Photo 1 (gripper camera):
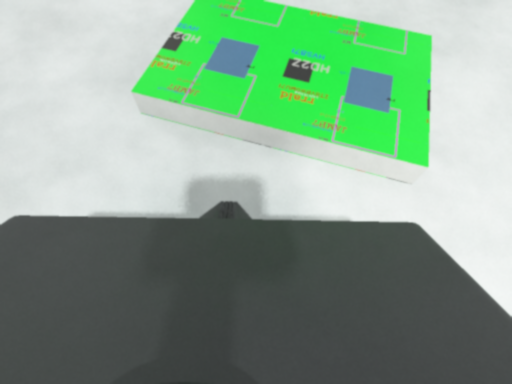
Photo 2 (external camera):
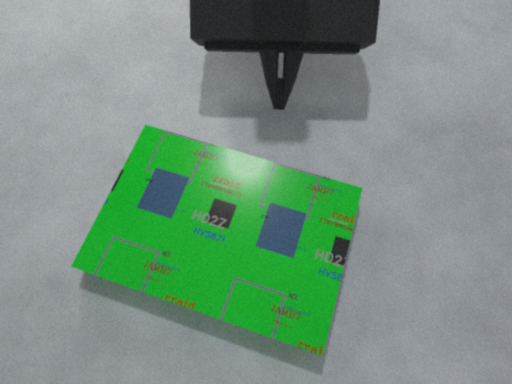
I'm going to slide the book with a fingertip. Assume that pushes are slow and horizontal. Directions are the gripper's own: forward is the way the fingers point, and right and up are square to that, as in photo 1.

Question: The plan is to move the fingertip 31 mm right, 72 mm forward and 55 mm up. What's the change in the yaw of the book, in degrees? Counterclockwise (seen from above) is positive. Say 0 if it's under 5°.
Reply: 0

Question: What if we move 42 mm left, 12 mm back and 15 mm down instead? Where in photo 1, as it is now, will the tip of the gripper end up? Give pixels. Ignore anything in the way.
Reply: (149, 239)
